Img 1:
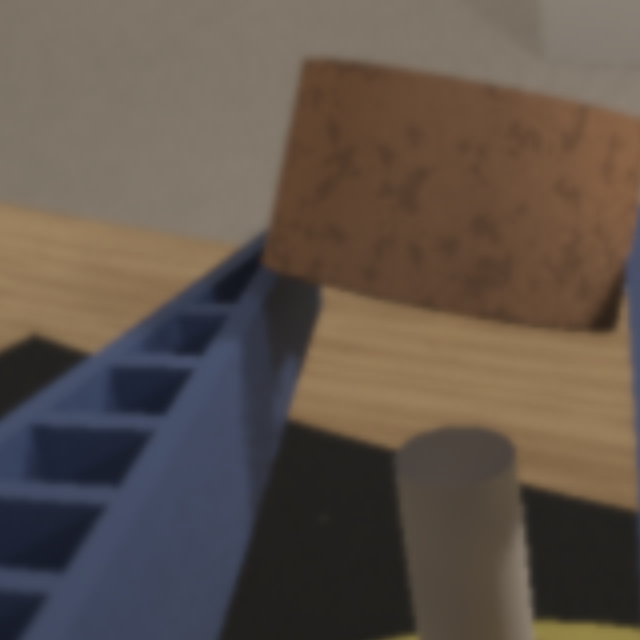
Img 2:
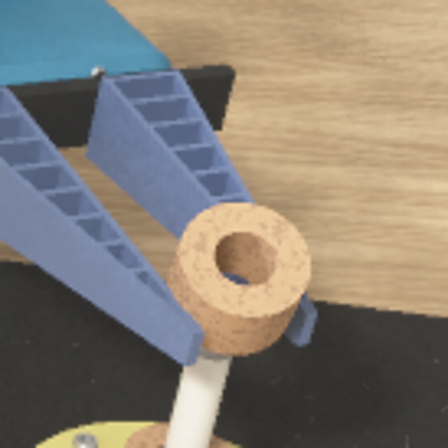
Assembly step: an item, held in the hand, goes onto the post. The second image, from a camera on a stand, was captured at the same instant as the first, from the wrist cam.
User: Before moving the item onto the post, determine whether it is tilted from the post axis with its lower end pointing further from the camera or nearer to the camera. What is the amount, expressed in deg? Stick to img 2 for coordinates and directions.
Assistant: further, 27°

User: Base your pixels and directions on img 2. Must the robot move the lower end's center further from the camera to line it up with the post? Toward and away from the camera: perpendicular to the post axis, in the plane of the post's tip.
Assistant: yes

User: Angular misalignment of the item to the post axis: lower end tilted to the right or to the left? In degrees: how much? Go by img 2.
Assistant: left, 5°

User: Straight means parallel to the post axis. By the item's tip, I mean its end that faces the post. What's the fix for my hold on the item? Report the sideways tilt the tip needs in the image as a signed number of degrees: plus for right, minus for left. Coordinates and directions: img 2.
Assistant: 5°
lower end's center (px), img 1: (438, 300)
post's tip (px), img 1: (455, 455)
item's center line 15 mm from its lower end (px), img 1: (470, 131)
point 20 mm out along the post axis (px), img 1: (434, 257)
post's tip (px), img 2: (211, 348)
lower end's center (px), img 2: (228, 299)
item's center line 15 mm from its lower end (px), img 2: (242, 266)
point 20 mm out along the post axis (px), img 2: (228, 278)
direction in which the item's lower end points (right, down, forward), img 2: [-0.12, 0.41, 0.91]
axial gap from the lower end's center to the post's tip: 0.015 m
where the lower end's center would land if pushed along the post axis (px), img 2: (215, 351)
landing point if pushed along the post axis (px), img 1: (454, 446)
